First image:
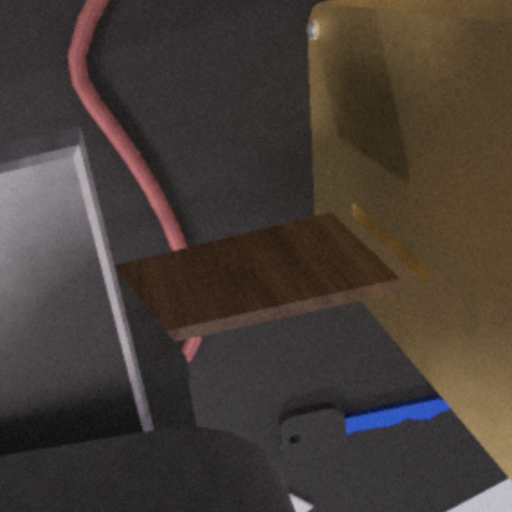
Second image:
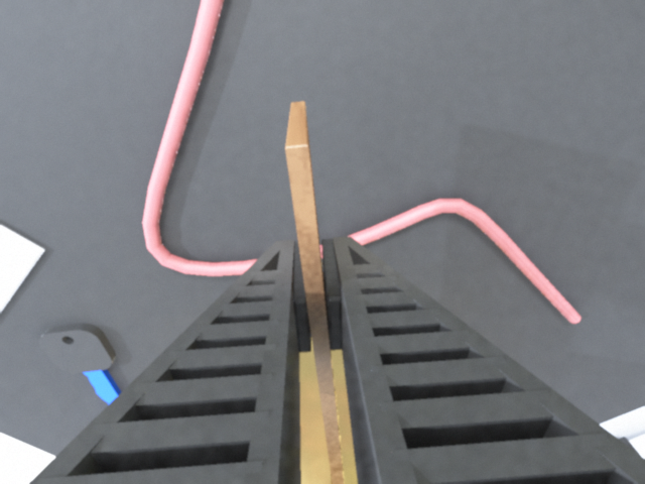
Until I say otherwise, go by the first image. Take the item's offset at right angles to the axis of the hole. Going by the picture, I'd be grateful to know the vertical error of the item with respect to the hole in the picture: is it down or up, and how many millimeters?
Down, 1 mm

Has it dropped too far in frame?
Yes

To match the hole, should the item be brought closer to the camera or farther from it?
Farther

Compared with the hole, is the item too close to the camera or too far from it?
Too close

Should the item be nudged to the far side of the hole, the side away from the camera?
Yes

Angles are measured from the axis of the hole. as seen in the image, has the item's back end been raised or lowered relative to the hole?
it's been lowered.

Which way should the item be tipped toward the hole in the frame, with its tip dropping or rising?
dropping

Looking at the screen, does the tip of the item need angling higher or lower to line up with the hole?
Lower
